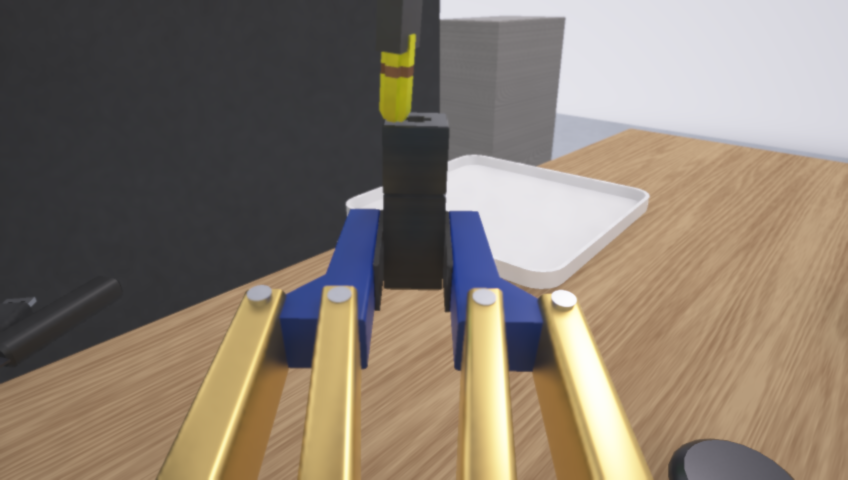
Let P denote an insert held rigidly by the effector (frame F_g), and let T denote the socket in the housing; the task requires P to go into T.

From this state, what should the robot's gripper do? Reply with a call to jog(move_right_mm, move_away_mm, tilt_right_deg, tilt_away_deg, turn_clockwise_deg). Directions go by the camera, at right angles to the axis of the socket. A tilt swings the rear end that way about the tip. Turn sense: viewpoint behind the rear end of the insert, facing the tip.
jog(4.9, 6.5, -3, 6, -21)
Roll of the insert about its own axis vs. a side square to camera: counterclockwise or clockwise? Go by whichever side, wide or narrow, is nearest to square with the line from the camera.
Clockwise
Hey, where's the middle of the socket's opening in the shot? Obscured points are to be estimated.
(416,118)
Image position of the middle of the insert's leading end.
(394,119)
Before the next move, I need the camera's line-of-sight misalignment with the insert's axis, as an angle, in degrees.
72.2
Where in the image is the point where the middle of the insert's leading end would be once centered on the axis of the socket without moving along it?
(416,113)
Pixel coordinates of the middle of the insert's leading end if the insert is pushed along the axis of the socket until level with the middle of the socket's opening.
(394,124)
